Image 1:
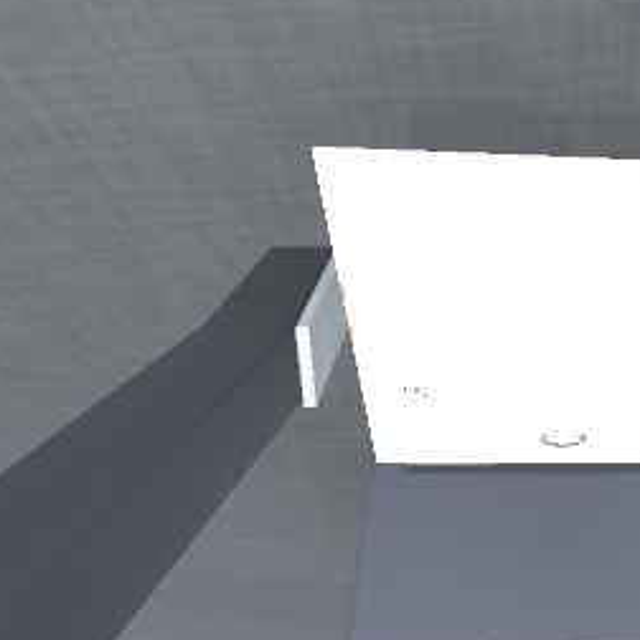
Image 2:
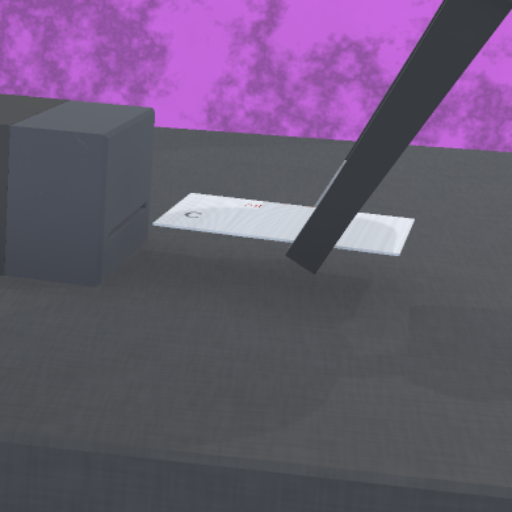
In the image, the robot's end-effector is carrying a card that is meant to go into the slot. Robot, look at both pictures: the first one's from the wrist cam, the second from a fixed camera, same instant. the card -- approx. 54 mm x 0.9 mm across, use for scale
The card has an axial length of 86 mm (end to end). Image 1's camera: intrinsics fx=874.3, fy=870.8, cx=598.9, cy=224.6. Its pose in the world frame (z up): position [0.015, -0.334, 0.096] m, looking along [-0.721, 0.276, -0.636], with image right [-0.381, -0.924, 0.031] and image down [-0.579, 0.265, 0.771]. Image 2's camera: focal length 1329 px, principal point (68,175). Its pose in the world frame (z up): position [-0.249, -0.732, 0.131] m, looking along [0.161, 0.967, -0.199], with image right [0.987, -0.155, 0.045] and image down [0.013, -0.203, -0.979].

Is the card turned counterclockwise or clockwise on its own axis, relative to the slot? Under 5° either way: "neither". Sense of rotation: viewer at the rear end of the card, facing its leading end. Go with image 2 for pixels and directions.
neither
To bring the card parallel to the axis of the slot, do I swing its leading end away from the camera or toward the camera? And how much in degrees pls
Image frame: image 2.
toward, 2°
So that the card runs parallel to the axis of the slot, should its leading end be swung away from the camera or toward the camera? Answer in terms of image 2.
toward
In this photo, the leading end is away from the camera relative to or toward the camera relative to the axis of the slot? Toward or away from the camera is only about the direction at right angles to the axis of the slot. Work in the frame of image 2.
away
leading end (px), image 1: (517,460)
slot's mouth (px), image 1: (535,466)
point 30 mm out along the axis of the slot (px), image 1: (536,399)
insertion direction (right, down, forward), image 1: [-0.06, 0.64, 0.77]
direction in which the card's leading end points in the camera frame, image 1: [-0.11, 0.64, 0.76]
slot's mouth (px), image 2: (128,220)
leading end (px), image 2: (172,208)
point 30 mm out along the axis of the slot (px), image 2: (207,229)
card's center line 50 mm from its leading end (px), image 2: (305,224)
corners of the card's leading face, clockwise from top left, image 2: (153,221), (189,193), (189,195), (153,224)
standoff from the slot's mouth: 16 mm
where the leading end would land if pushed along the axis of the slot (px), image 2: (131,203)
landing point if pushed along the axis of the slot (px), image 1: (518,492)
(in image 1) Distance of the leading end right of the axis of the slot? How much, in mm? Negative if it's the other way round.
-4
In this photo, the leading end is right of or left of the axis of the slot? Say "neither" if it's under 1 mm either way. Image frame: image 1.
left
